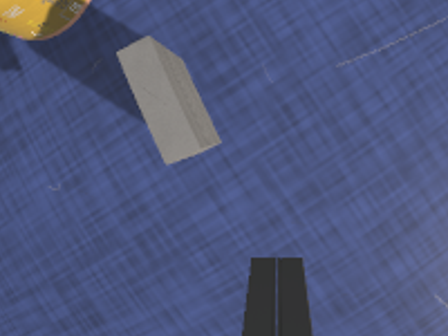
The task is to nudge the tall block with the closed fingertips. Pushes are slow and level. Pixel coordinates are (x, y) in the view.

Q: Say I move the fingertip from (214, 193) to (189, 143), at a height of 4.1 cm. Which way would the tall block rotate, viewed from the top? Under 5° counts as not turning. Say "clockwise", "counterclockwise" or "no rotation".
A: no rotation
